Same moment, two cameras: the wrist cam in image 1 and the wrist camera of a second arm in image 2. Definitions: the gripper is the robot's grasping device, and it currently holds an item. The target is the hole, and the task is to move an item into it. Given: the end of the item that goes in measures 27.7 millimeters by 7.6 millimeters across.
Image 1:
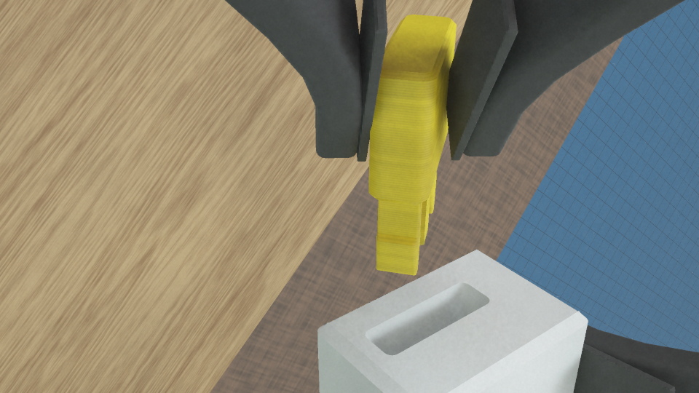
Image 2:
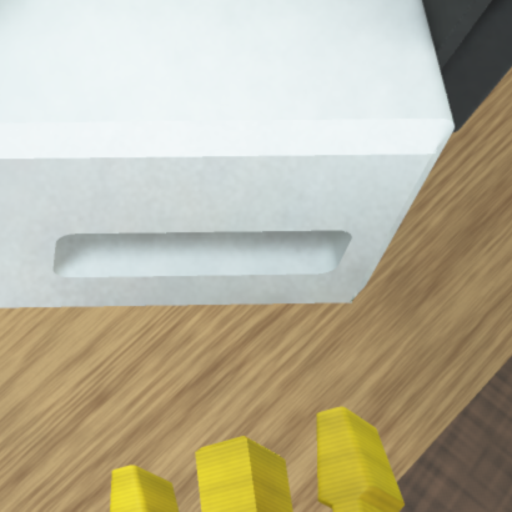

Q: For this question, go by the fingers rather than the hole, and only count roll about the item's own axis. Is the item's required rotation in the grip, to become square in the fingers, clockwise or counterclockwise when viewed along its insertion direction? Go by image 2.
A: Counterclockwise
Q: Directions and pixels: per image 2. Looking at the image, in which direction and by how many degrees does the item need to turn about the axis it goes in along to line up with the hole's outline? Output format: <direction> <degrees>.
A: clockwise 39
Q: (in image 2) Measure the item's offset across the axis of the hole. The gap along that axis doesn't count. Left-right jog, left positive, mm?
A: 1.5 mm
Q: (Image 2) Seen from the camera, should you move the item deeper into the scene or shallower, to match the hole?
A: Shallower
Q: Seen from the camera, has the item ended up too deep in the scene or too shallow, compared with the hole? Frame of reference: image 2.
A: Too deep
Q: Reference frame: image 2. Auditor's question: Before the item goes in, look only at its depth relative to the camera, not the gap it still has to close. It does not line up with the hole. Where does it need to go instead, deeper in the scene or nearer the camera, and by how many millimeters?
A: Nearer the camera, 5.6 mm
